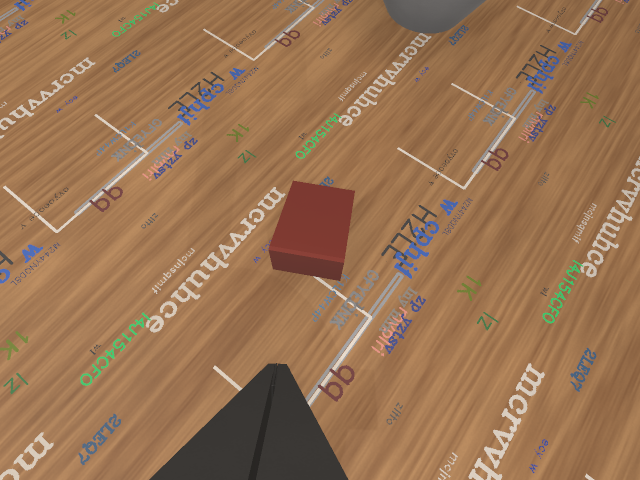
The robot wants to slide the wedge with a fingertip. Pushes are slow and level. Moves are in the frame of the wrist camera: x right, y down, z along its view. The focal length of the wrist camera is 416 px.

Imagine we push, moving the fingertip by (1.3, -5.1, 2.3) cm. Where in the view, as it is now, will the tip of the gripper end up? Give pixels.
(309, 251)

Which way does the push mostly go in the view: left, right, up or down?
up

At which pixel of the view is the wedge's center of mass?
(313, 234)

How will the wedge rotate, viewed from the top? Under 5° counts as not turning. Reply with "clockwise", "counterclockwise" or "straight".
straight

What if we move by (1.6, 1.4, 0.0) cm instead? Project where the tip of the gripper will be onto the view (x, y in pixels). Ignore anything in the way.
(315, 406)

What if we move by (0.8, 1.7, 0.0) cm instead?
(297, 413)

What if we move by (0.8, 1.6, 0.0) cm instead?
(296, 411)
